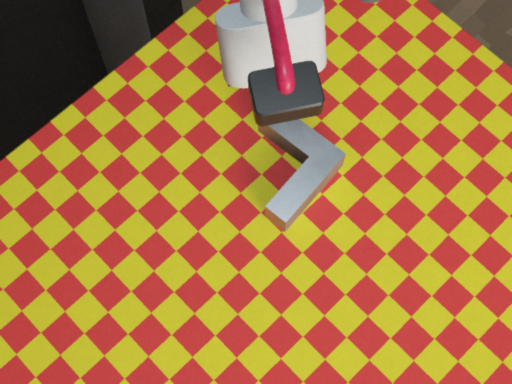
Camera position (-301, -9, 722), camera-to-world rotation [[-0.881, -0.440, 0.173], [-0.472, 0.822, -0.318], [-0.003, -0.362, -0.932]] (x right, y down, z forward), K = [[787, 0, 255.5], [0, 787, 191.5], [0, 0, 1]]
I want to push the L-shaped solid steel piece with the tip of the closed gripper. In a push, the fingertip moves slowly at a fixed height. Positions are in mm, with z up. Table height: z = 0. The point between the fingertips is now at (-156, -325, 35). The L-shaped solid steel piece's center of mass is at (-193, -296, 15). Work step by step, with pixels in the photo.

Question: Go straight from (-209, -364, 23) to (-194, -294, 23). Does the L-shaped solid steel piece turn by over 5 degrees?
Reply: Center of mass: (299, 164)
Path: (344, 112) to (299, 162)
Looking along the push, its line passes 1 mm left of the center of mass.
That leaves almost no lever to turn it.
Answer: No.
